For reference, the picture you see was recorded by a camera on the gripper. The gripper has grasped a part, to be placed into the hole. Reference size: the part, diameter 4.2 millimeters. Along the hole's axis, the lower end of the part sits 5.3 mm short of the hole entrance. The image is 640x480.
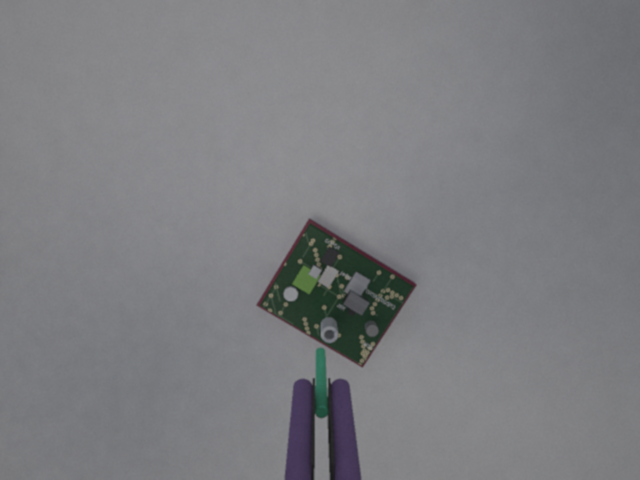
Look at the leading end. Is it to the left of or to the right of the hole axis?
Left

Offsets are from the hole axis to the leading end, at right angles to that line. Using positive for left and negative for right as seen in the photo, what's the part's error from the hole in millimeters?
+4.3 mm

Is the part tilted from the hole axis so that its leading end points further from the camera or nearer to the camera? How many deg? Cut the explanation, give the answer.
0 deg
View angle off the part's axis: 22 deg

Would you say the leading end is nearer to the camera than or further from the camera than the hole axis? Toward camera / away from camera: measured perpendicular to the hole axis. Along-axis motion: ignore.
Further

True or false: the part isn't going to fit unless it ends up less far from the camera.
True
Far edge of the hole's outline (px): (329, 339)
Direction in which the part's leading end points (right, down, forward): [-0.01, -0.13, 0.99]
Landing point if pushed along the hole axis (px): (320, 346)
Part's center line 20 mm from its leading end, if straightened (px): (320, 372)
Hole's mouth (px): (329, 334)
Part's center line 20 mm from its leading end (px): (320, 372)
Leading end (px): (320, 351)
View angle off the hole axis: 20 deg
